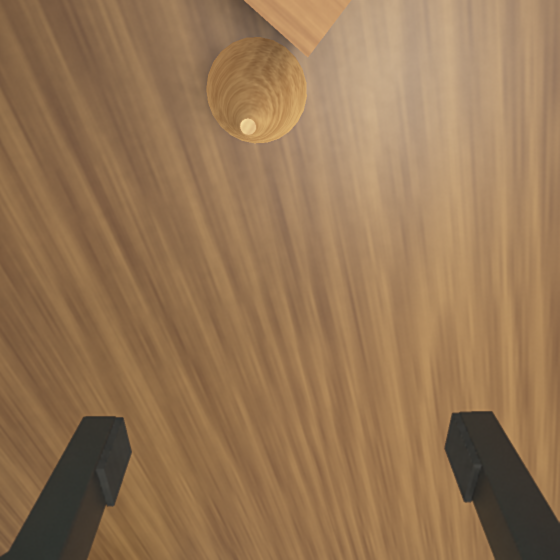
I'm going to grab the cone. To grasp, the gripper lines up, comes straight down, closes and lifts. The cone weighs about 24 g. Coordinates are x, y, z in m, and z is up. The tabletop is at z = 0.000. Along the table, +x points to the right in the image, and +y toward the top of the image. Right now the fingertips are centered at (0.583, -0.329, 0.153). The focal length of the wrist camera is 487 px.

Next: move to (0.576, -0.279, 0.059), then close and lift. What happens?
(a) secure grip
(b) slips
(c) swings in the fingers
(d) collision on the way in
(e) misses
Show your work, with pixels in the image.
Open fingertips: (159, 114) and (368, 110)
Their height above the table: 0.059 m
Way in: clear.
The fingers overlap it by 0.008 m from their tips.
Width at the pads: 0.009 m
Once gripped, the pads press on it about 15° from head-on.
Weight: about 24 g
Center of mass: (254, 100), 0.001 m horizontally from the middle of where it's gripped
The pads can hold that.
Answer: a

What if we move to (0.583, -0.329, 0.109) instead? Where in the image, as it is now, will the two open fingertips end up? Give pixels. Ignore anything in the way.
(167, 320) and (403, 317)

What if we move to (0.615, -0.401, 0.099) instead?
(275, 455) and (456, 453)

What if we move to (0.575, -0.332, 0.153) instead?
(92, 442) and (407, 438)

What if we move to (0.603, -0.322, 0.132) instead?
(223, 348) and (505, 344)

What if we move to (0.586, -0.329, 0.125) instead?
(167, 353) and (426, 349)
